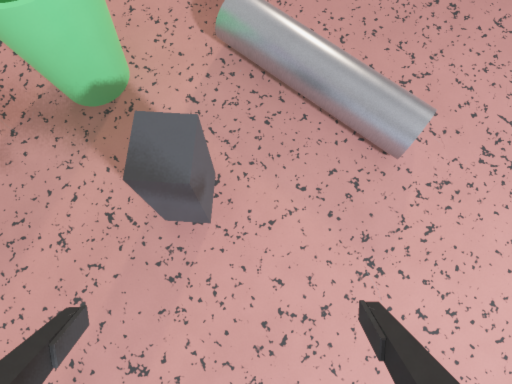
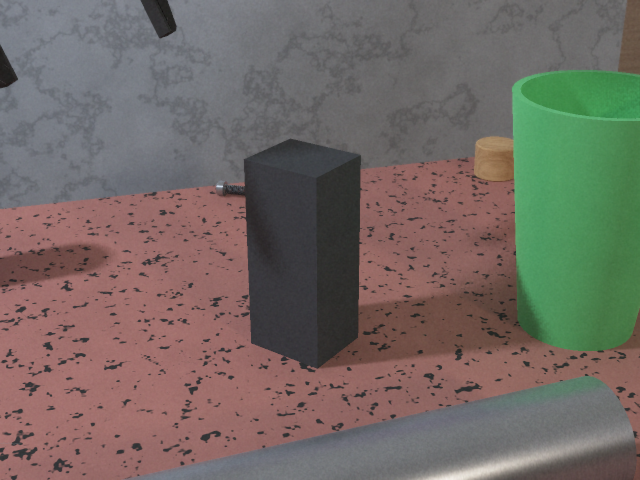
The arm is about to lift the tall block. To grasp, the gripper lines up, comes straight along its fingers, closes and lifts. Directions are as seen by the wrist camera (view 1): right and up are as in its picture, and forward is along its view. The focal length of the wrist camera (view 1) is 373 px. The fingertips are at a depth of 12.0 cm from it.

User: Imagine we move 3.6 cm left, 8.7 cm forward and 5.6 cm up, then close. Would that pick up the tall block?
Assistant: Yes.

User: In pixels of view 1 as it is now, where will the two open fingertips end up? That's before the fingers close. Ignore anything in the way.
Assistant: [93, 161] and [250, 159]

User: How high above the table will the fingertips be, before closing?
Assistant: 6.0 cm

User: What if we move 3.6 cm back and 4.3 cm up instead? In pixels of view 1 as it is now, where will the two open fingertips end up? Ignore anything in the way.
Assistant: [16, 175] and [401, 169]

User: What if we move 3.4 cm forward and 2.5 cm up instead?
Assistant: [125, 226] and [336, 223]

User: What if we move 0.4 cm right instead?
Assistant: [101, 314] and [370, 309]
